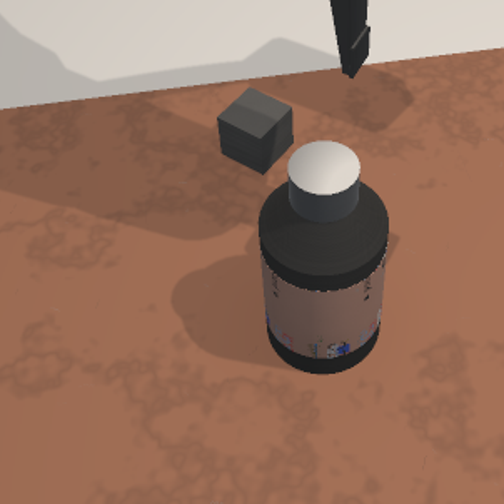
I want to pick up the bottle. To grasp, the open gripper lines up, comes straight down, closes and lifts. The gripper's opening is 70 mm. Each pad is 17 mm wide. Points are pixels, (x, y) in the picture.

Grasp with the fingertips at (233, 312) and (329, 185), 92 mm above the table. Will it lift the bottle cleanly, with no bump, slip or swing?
No.
